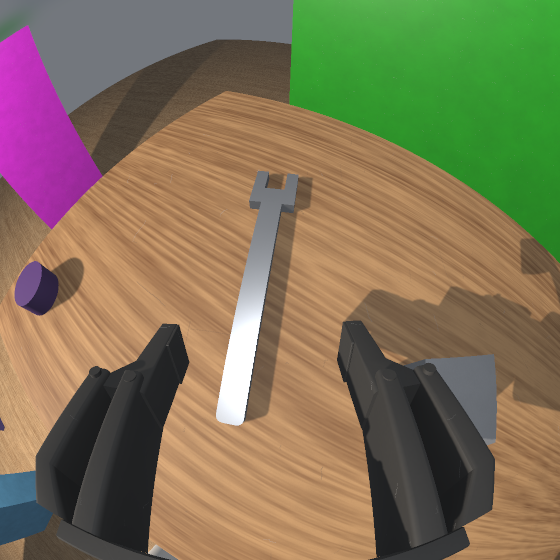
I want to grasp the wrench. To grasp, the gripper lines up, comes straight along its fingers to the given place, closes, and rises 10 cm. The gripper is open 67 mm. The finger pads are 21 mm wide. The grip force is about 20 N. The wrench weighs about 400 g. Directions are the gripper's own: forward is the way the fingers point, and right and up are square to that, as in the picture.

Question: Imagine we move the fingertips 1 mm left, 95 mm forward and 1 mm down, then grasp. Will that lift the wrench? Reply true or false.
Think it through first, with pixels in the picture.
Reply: Open fingertips: (220, 266) and (308, 264)
Their height above the table: 12 mm
Way in: clear.
The fingers overlap it by 12 mm from their tips.
Width at the pads: 20 mm
Once gripped, the pads press on it about 10° from head-on.
Weight: about 400 g
Center of mass: (259, 261)
The pads can hold that.
Answer: true

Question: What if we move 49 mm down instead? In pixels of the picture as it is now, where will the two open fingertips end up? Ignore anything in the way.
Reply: (205, 410) and (327, 409)

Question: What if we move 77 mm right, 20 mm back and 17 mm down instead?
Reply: (367, 399) and (481, 374)

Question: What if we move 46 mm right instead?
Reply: (289, 344) and (428, 333)

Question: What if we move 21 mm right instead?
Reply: (232, 345) and (384, 338)

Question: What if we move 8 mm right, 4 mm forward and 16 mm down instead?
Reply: (208, 363) and (348, 360)

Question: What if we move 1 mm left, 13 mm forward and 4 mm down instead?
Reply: (191, 332) and (330, 330)

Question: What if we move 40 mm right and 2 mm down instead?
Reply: (276, 348) and (417, 338)

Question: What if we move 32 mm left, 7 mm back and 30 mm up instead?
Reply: (96, 290) and (261, 288)
